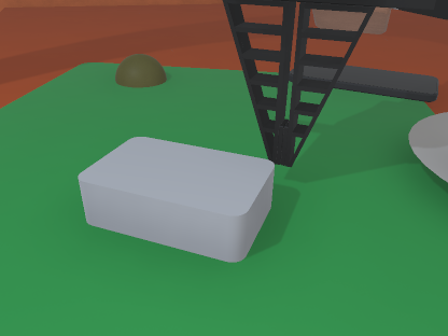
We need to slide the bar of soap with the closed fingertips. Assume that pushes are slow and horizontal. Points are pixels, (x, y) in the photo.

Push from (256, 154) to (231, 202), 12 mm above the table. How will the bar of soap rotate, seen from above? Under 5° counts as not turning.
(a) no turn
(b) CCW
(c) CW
c
